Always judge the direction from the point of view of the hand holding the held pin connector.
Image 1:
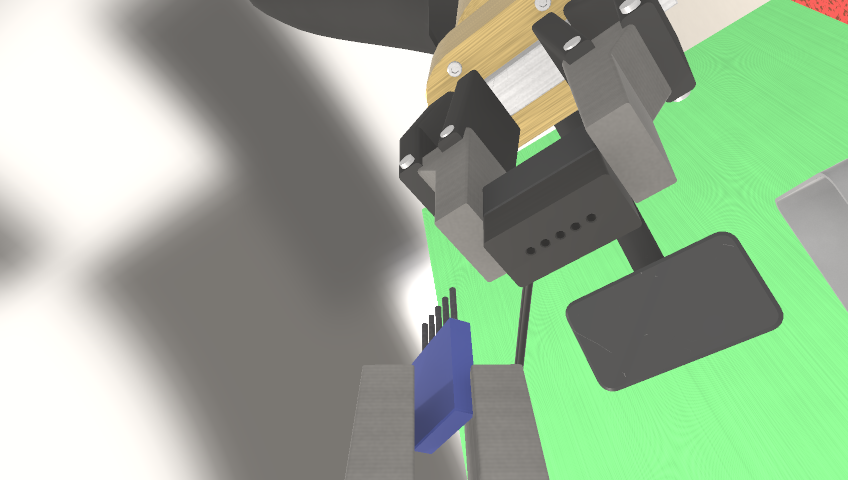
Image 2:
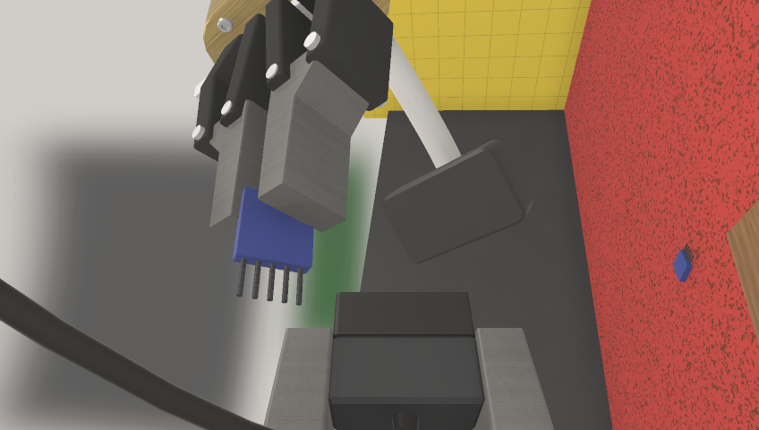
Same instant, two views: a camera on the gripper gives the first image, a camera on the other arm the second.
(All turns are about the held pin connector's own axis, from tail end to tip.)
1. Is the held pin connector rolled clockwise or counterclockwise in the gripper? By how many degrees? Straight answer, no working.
clockwise, 24°

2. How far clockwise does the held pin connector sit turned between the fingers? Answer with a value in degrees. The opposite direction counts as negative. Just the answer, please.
24

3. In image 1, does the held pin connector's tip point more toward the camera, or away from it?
away
